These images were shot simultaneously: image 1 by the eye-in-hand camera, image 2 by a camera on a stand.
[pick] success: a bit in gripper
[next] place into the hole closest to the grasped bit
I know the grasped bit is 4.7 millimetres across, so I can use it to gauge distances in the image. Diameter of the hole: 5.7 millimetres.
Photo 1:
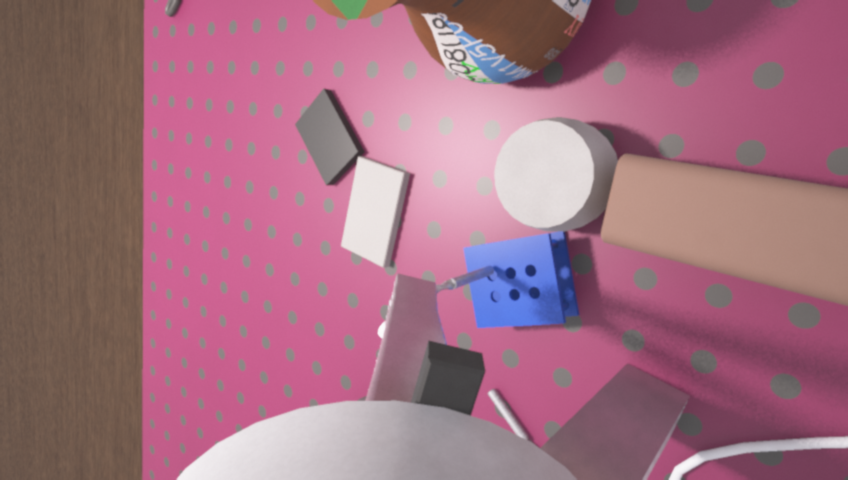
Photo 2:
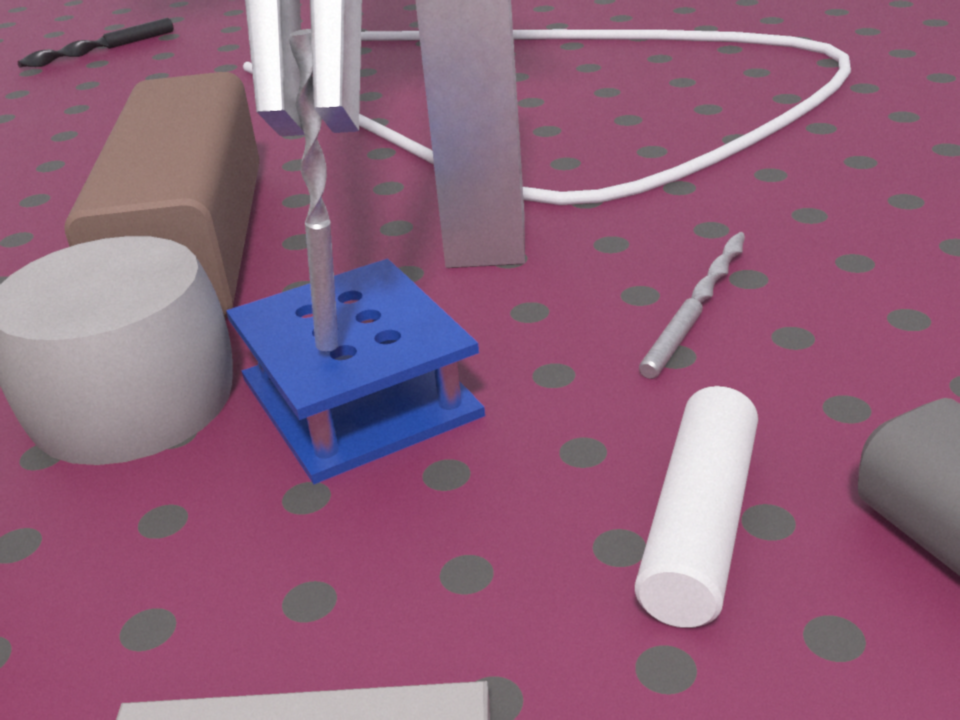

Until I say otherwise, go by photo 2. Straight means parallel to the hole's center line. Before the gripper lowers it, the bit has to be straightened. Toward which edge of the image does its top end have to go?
Left
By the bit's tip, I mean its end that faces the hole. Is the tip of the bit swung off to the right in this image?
No.
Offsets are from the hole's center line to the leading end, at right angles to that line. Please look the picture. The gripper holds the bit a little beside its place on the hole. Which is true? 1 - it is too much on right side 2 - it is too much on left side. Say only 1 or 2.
2
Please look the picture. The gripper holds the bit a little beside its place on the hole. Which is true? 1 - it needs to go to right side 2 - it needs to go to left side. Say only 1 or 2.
1
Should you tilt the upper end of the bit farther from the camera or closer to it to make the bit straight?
farther
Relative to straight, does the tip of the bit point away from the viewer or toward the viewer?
away
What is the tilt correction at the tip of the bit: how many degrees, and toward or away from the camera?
4° toward the camera
